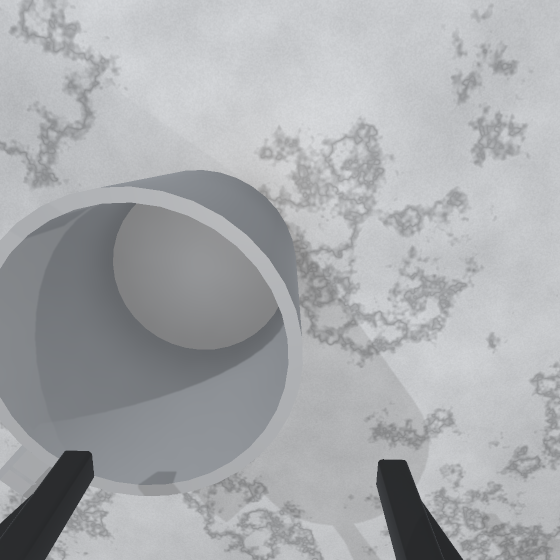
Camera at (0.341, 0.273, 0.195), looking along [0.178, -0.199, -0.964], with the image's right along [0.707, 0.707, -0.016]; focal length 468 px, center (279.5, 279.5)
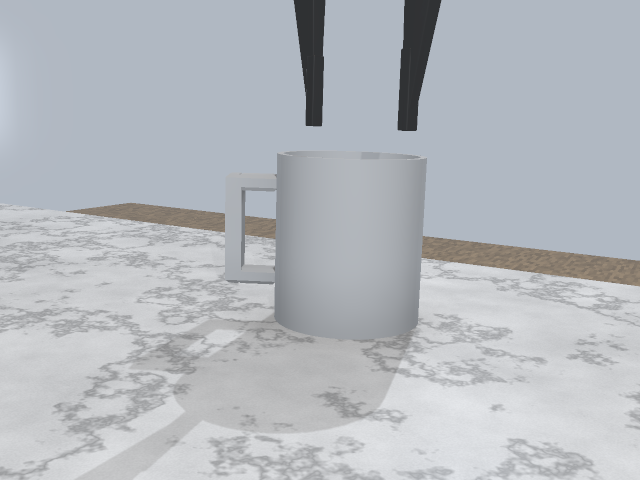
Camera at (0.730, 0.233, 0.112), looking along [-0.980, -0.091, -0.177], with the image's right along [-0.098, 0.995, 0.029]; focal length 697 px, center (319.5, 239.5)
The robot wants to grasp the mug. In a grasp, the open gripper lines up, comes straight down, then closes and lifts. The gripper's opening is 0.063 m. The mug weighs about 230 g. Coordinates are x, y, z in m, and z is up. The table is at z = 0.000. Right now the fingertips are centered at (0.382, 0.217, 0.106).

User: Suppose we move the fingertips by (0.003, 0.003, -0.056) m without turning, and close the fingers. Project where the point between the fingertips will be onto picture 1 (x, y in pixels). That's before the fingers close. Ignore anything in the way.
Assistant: (264, 359)

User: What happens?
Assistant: It's held firmly, and lifts cleanly.

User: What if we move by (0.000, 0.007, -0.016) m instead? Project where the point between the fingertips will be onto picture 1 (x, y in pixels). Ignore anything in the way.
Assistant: (260, 410)

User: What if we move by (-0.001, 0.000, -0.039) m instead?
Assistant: (246, 382)

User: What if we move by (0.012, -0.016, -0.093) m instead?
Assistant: (254, 365)

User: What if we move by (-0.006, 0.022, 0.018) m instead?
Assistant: (283, 439)
